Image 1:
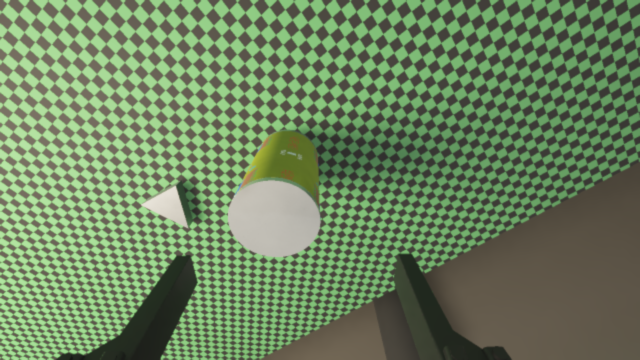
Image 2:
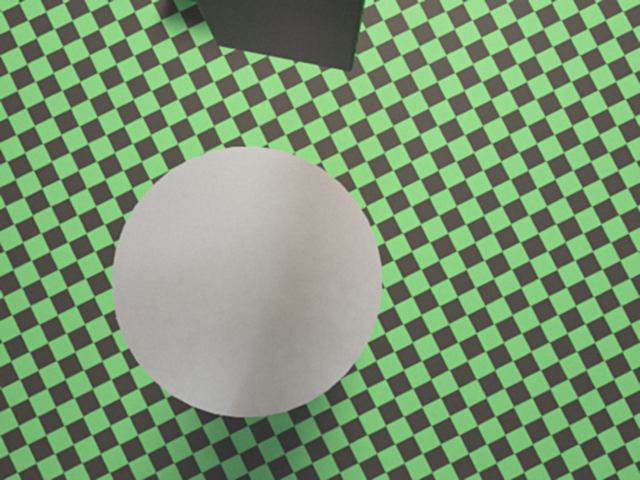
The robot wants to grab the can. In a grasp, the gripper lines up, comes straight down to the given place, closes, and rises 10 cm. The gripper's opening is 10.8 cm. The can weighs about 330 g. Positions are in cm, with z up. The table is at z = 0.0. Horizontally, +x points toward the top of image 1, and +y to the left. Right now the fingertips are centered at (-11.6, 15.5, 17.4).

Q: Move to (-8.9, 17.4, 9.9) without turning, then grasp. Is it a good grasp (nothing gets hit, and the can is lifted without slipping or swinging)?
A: No.

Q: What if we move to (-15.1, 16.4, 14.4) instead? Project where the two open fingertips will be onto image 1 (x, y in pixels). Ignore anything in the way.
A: (208, 274) and (364, 273)

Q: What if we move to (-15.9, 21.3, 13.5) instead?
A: (146, 275) and (295, 273)
